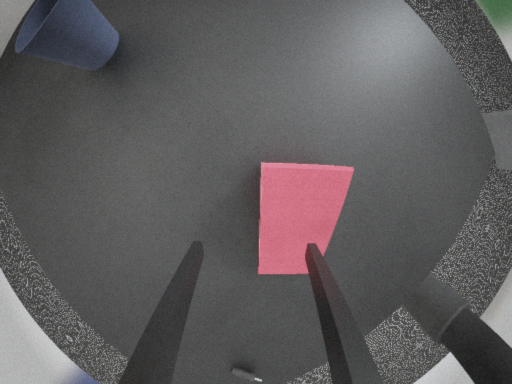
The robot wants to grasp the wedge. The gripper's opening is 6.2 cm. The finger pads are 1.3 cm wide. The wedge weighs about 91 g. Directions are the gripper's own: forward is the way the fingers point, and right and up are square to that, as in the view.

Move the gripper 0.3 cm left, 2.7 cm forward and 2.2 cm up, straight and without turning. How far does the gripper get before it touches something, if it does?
About 1.2 cm

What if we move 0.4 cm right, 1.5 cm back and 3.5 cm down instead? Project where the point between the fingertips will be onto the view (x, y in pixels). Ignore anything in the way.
(259, 304)
